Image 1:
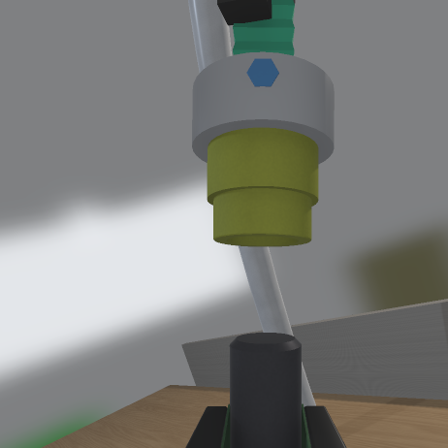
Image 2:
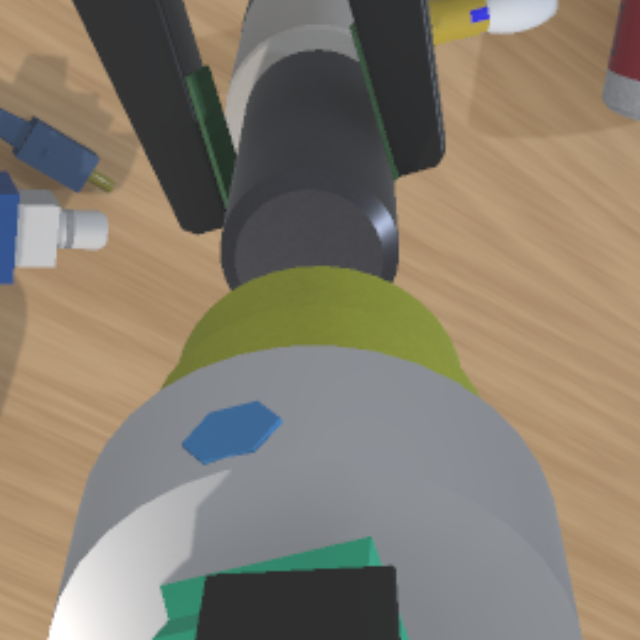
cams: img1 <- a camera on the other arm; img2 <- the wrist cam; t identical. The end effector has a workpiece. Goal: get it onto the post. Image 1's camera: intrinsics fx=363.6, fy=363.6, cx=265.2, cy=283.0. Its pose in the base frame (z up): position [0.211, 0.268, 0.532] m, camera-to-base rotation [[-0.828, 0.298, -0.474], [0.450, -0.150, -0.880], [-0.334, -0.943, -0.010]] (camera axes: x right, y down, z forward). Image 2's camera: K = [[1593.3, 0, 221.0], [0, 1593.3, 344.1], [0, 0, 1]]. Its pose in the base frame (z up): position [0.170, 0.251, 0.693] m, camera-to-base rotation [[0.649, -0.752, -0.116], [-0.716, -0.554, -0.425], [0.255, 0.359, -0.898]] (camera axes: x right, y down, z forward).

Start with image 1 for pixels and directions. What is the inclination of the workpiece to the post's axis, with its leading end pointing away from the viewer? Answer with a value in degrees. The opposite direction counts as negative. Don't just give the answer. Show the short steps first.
Leading end at (262, 241)
50 mm back along its center line: (263, 84)
If it were straight, that would be at (261, 78)
The difference has a component of 5.2 px away from the viewer
At about 1.62 px/mm, that's 5.2 / 1.62 = 3.2 mm
Its tail end leans asin(3.2 / 50) = 4° that way, so its leading end points toward the viewer
=> -4
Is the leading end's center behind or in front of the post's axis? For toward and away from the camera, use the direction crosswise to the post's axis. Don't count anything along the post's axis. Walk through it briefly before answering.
Image 1: leading end at (262, 241), post at (265, 337)
Image 2: leading end at (318, 392), post at (308, 259)
Let g be the gap along the axis, d the offset away from image 1's camera, and s the offset to the right in image 1
s ≈ -0.8 mm
In image 1 it looks 30.1 mm out along the axis: 0.98 g + 0.19 d = 30.1
In image 2 it looks 14.2 mm out along the axis: 0.39 g + 0.86 d + 0.32 s = 14.2
Solving: g = 30.1 mm, d = 3.2 mm
=> Behind
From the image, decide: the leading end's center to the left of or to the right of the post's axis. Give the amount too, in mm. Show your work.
Leading end at (262, 241), post at (265, 337)
Gap along the axis ≈ 30.1 mm
Pushed straight on, it lands at (262, 335)
Its miss has a component of 2.7 px to the left
Scale that way ≈ 3.17 px/mm
Offset = 2.7 / 3.17 = 0.9 mm
=> Left, 0.9 mm
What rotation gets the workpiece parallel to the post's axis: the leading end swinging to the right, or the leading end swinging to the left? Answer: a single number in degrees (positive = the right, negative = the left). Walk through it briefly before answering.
Leading end at (262, 241)
50 mm back along its center line: (263, 84)
If it were straight, that would be at (261, 78)
The difference has a component of 1.8 px to the right
At about 3.19 px/mm, that's 1.8 / 3.19 = 0.6 mm
Its tail end leans asin(0.6 / 50) = 1° that way, so its leading end points to the left
=> 1
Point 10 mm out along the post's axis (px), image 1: (265, 305)
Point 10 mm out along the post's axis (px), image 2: (306, 292)
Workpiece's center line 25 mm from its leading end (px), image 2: (316, 532)
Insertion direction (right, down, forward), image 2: [0.07, -0.44, 0.90]
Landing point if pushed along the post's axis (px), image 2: (322, 279)
